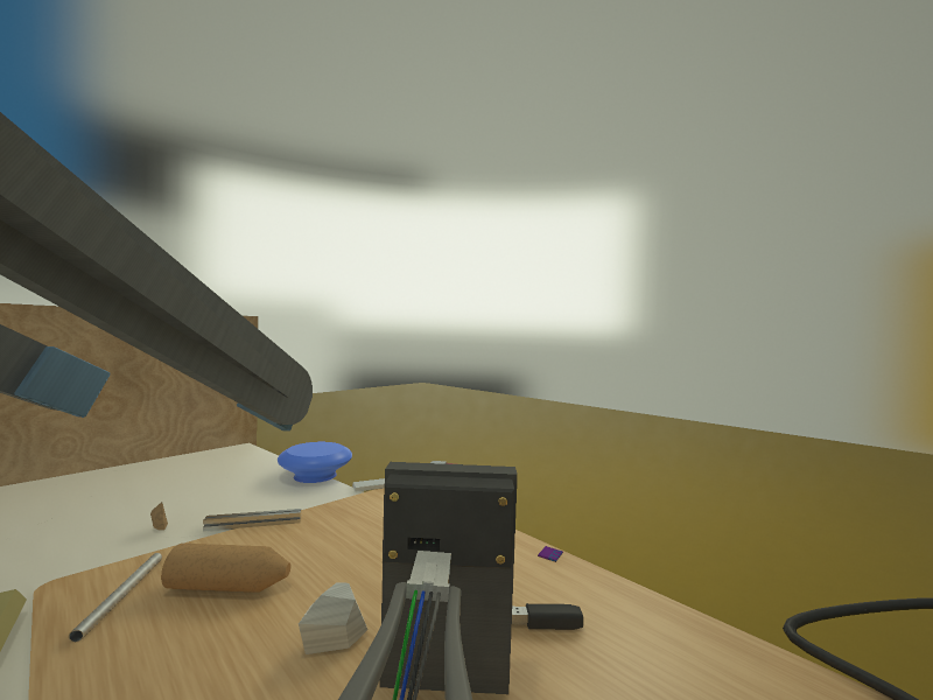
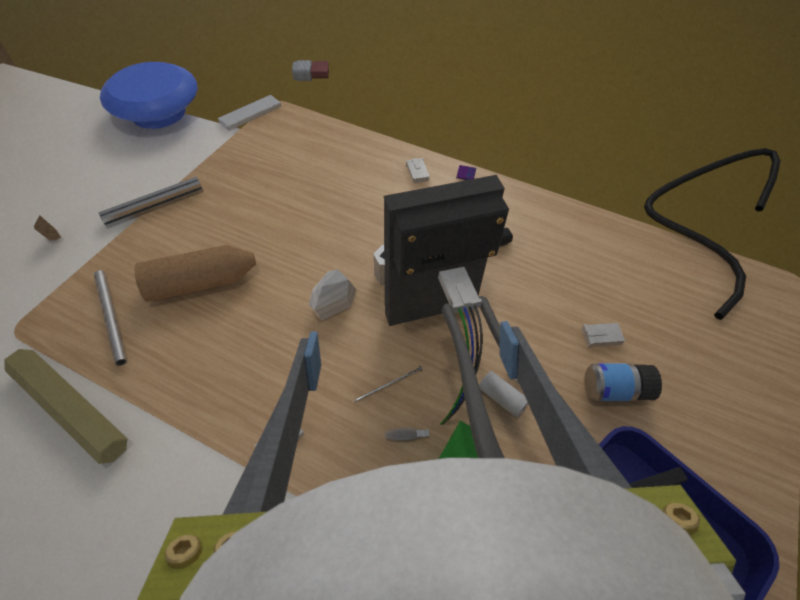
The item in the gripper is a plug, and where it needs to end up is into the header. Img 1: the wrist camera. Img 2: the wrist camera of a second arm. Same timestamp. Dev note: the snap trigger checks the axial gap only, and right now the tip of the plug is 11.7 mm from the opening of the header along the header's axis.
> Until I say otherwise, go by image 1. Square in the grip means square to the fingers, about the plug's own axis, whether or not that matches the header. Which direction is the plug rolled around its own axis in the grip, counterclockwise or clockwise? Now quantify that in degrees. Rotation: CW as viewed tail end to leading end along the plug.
0 degrees
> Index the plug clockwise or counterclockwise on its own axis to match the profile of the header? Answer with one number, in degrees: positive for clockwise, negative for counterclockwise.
-2
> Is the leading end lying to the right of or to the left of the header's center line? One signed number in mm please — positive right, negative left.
+6
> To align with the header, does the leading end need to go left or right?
left
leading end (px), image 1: (434, 557)
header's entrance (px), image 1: (423, 544)
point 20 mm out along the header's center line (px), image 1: (417, 567)
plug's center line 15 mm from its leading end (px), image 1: (430, 576)
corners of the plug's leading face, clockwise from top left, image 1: (417, 550), (451, 552), (450, 564), (417, 562)
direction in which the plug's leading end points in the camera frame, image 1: [0.03, -0.04, 1.00]
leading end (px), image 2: (451, 271)
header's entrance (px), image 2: (434, 259)
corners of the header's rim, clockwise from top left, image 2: (421, 258), (447, 253), (446, 259), (421, 265)
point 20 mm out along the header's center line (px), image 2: (445, 285)
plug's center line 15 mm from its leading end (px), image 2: (460, 292)
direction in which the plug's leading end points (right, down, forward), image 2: [-0.29, -0.78, 0.56]
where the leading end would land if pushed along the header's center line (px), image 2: (444, 256)
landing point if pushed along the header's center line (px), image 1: (436, 544)
